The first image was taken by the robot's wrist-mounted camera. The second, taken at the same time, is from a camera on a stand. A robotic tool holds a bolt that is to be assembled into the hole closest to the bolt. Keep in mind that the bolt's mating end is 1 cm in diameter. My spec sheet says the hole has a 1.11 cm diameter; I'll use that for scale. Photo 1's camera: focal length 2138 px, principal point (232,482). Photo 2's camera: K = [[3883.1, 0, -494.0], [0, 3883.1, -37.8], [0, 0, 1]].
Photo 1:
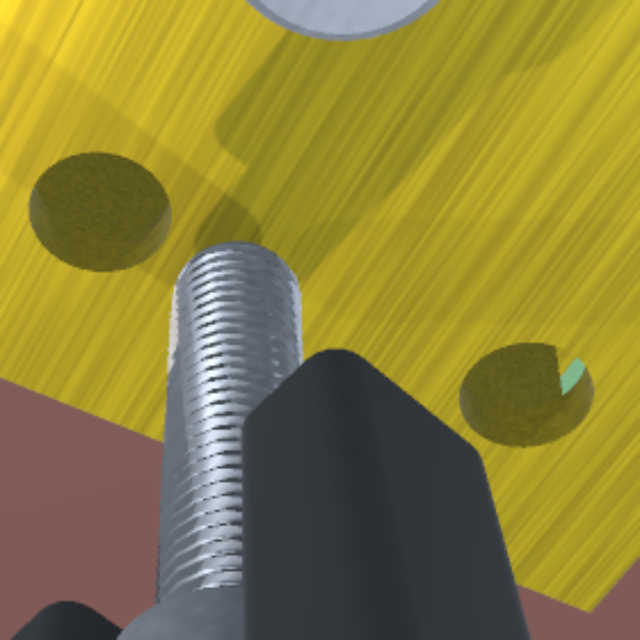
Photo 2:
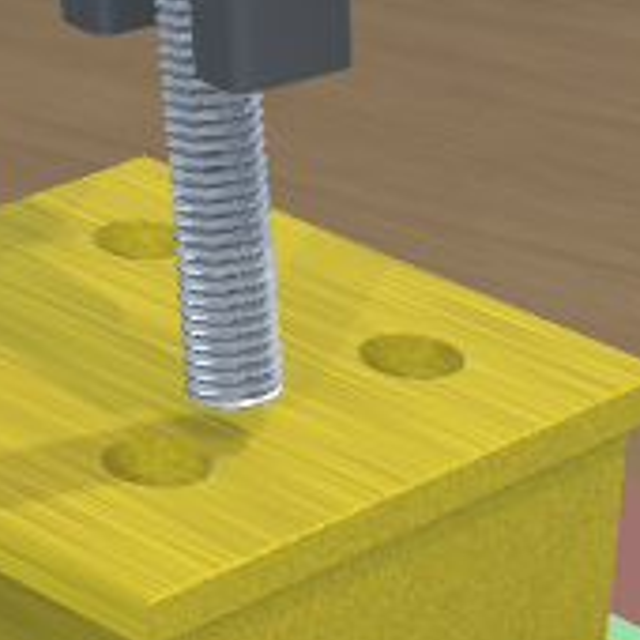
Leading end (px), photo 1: (236,295)
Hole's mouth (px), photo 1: (99,213)
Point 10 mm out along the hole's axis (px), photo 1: (90,289)
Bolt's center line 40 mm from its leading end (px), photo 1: (233,605)
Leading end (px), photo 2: (234,391)
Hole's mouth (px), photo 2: (157,462)
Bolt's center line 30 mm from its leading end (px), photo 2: (213,110)
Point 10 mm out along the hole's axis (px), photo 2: (162,371)
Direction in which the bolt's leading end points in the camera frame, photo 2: [0.12, 0.96, 0.27]
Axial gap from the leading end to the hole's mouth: 4.0 mm
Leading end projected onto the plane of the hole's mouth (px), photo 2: (232,427)
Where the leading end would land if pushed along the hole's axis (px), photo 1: (237,265)
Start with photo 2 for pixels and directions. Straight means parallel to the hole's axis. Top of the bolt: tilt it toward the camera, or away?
Toward
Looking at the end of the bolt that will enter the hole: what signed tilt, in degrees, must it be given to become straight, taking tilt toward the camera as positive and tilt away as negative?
-3°
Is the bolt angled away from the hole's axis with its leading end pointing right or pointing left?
Right
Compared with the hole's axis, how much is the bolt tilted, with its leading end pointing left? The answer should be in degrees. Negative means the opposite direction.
-7
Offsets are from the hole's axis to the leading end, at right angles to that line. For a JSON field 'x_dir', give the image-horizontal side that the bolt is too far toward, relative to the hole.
right
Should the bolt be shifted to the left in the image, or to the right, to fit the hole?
It should be shifted to the left.
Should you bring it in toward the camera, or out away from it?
In toward the camera
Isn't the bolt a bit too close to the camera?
No
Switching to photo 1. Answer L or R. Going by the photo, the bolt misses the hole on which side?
R
